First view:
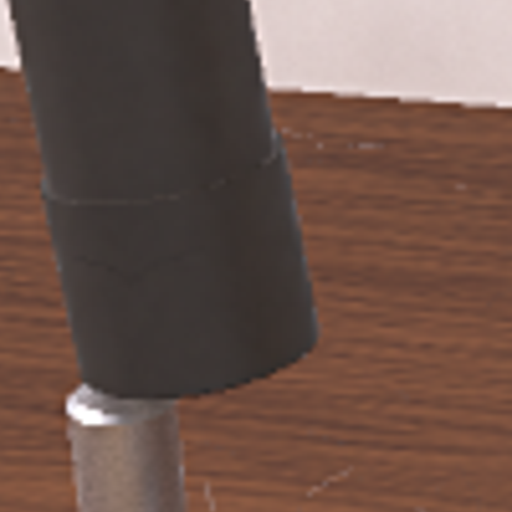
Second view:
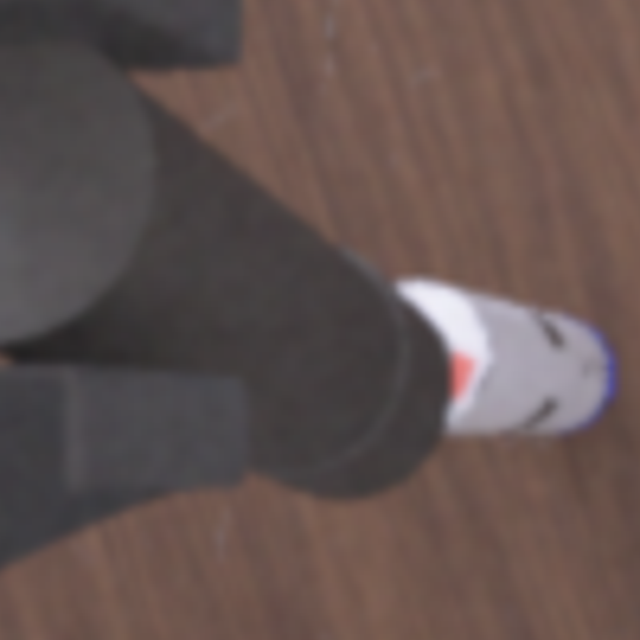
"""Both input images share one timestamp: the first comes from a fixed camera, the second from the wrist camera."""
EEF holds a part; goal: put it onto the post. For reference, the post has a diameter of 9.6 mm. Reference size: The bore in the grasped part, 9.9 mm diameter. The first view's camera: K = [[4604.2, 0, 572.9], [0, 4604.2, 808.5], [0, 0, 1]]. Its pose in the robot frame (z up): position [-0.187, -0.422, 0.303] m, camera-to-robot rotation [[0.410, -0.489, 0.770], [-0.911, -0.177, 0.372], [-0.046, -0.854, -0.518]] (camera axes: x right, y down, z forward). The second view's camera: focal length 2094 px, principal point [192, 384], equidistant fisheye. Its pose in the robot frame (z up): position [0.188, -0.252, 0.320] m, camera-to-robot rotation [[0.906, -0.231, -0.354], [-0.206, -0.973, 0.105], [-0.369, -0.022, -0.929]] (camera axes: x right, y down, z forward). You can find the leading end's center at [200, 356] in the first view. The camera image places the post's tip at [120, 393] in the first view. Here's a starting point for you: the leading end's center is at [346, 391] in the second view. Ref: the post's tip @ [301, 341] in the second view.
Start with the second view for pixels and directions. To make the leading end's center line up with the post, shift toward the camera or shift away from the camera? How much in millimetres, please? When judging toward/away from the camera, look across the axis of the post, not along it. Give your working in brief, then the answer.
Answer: The second view: leading end at [346, 391], post at [301, 341]
The first view: leading end at [200, 356], post at [120, 393]
Let g be the gap along the axis, d the offset away from the second view's camera, and s the offset downward in the second view
s ≈ 4.3 mm
In the second view it looks -4.9 mm out along the axis: 0.32 g + 0.95 d - 0.03 s = -4.9
In the first view it looks 2.5 mm out along the axis: 0.9 g - 0.28 d - 0.33 s = 2.5
Solving: g = 2.5 mm, d = -5.9 mm
So: Away, 5.9 mm

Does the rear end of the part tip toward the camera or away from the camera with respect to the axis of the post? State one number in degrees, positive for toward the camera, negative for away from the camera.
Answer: 0

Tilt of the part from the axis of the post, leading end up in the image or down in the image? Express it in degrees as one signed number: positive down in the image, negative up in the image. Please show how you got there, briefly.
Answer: Leading end at [346, 391]
50 mm back along its center line: [156, 275]
If it were straight, that would be at [142, 378]
The difference has a component of 103.8 px up in the image
At about 13.63 px/mm, that's 103.8 / 13.63 = 7.6 mm
Its rear end leans asin(7.6 / 50) = 9° that way, so its leading end points down in the image
So: 9
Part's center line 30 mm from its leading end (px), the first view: [134, 25]
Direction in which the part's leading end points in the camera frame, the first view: [0.16, 0.89, 0.42]
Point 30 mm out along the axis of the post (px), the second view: [187, 327]
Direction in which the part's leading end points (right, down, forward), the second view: [0.35, 0.17, 0.92]
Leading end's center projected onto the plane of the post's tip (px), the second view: [354, 391]
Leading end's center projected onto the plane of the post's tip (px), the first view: [203, 382]

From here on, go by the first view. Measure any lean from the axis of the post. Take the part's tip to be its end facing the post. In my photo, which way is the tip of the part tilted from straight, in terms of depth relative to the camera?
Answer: Toward the camera

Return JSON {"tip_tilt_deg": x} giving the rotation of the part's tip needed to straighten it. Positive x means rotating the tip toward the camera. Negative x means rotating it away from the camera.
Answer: {"tip_tilt_deg": -7}
